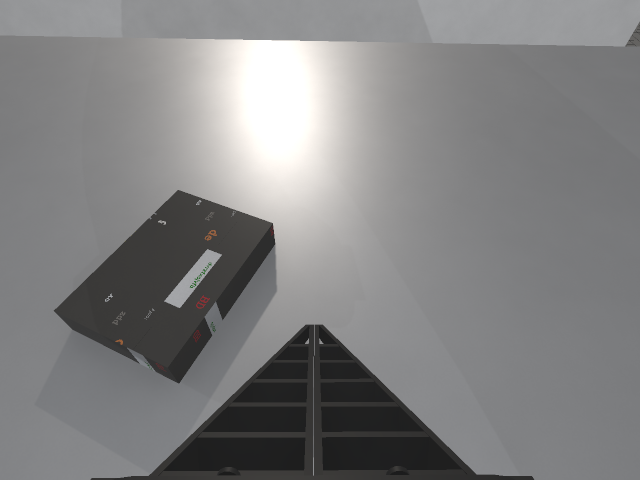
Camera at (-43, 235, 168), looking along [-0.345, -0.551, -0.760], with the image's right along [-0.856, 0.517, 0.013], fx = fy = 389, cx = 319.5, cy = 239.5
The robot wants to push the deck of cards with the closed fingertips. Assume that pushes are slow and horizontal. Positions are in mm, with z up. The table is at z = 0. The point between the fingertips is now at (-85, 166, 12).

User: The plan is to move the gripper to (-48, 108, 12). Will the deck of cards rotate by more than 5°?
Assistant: No

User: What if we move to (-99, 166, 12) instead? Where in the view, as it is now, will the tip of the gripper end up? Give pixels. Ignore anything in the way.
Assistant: (341, 315)

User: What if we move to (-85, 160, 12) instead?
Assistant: (307, 320)

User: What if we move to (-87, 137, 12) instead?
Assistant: (287, 282)

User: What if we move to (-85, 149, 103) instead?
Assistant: (284, 133)

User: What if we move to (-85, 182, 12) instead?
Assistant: (333, 360)
